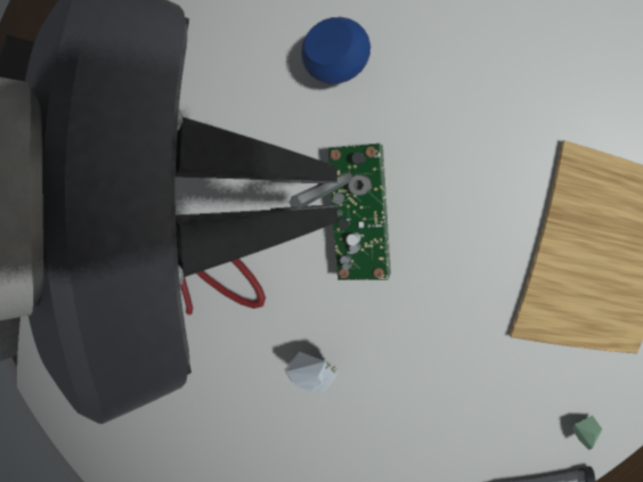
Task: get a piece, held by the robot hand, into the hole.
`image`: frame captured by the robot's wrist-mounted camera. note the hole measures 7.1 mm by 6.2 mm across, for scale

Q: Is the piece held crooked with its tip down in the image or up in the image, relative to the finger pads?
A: Up
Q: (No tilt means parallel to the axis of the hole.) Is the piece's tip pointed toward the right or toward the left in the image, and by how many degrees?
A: Toward the right, 3°
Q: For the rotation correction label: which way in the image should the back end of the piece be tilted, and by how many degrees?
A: Right, 3°
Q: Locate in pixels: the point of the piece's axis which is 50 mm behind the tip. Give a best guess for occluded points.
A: [314, 193]
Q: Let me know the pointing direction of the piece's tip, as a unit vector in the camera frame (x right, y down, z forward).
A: [0.19, -0.19, 0.96]
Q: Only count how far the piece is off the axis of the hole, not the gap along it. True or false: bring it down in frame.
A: True
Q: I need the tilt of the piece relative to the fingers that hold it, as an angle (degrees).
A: 14 deg
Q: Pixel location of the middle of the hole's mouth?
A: [358, 185]
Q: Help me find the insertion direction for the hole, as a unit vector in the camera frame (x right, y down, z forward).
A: [0.14, -0.05, 0.99]
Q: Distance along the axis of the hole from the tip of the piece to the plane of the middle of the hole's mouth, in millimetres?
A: Hard to tell from nearly end-on: probably 0 to 22 mm. A side view would help.
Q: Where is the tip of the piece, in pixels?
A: [347, 177]
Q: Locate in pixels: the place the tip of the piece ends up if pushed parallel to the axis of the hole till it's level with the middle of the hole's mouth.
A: [351, 176]
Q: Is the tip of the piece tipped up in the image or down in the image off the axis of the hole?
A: Up
